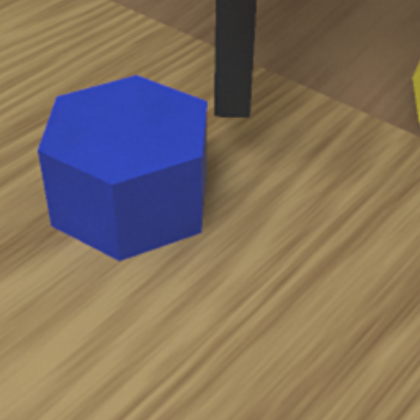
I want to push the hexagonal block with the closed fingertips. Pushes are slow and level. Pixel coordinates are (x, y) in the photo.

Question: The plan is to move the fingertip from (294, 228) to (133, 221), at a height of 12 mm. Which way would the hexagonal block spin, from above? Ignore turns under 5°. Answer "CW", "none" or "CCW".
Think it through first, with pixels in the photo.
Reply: In the photo, it goes mostly left.
The center of mass is at (128, 164). Projected to the push's height, it's at (129, 174).
The push's line passes below the center of mass.
Pushing left, below the center of mass, turns it clockwise.
Answer: CW
